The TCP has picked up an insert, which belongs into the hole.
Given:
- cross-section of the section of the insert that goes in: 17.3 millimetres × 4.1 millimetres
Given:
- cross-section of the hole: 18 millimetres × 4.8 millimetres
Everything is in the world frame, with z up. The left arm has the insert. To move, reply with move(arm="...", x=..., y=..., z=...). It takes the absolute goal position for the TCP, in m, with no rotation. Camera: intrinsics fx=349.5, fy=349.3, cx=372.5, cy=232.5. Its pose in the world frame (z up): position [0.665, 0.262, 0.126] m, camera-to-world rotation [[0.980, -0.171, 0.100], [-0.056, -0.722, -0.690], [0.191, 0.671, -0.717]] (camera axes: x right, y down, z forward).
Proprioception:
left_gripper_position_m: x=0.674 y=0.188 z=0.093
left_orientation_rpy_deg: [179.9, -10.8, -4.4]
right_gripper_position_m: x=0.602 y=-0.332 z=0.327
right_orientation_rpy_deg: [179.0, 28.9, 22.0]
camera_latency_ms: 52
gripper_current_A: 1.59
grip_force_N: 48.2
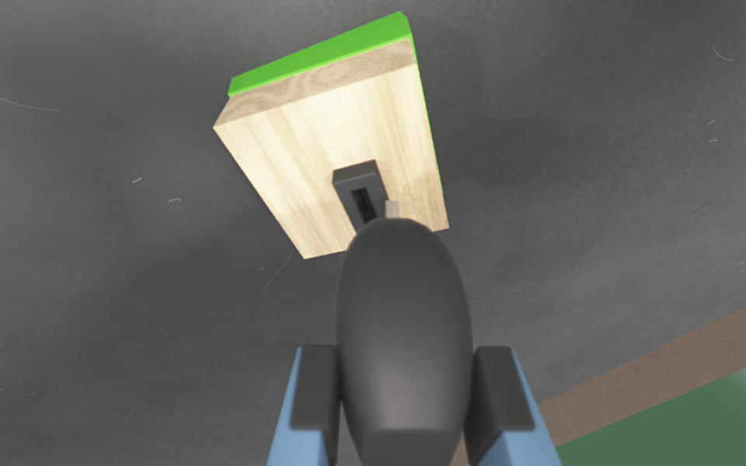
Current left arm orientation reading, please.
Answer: [179.9, -10.8, -4.4]

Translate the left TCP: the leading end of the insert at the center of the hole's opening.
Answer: move(arm="left", x=0.667, y=0.190, z=0.088)
